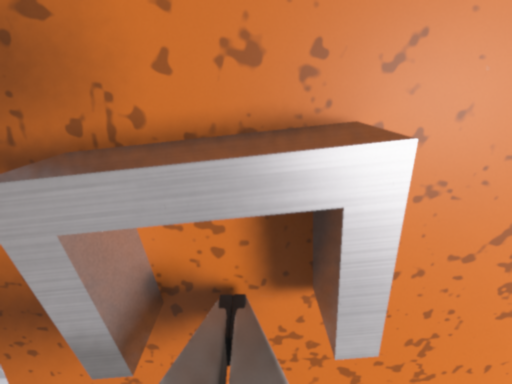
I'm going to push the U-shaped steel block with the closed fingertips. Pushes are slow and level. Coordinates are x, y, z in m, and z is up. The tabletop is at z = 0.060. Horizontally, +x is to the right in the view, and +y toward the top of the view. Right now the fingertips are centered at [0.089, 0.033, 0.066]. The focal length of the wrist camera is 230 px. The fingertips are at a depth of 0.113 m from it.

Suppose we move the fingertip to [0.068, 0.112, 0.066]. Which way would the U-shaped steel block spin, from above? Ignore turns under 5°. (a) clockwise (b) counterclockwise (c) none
a

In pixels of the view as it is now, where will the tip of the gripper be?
[165, 149]

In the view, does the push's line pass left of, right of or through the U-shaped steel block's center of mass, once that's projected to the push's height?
Left of it
